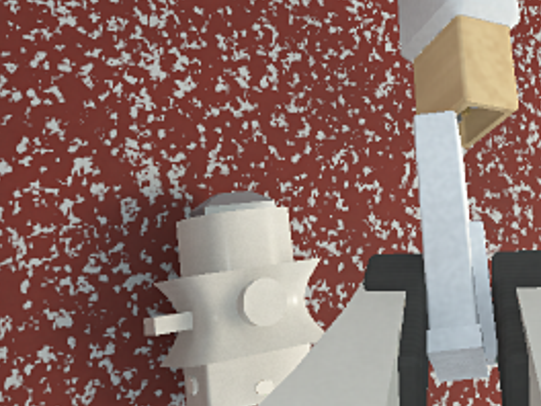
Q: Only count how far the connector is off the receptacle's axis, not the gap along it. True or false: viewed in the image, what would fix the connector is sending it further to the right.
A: True
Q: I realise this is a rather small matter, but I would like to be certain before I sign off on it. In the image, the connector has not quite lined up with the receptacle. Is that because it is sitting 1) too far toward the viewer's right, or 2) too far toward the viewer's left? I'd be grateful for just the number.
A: 2
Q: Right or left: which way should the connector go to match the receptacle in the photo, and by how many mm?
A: Right, 3.3 mm
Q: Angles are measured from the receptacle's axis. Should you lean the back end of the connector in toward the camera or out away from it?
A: away
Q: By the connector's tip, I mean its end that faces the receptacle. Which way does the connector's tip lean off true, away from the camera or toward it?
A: Away
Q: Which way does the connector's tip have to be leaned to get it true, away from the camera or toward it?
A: Toward
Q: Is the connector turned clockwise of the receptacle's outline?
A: No.
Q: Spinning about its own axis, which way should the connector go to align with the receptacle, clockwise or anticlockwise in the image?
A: It should go clockwise.
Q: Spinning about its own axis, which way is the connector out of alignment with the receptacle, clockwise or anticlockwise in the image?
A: It's out anticlockwise.
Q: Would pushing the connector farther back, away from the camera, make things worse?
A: No
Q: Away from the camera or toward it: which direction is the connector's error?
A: Toward the camera.
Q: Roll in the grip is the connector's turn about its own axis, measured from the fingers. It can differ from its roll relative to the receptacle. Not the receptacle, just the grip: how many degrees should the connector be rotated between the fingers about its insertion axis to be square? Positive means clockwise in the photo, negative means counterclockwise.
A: 4°
